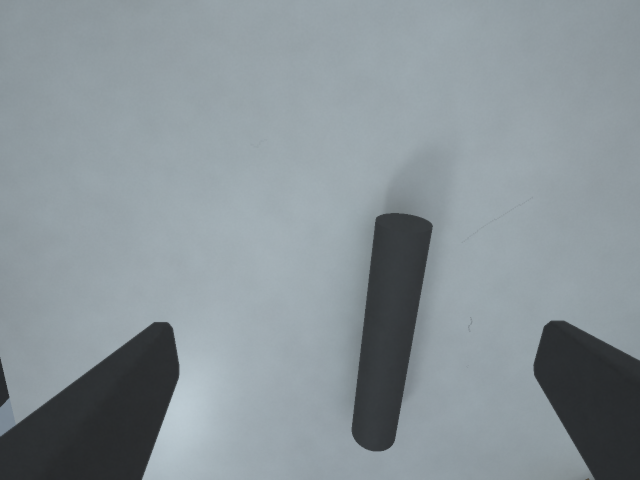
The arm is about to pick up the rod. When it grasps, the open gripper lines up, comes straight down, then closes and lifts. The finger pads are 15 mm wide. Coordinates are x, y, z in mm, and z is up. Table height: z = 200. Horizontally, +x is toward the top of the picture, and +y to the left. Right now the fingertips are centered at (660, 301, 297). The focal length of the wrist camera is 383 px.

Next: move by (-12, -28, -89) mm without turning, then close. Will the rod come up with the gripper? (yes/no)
yes
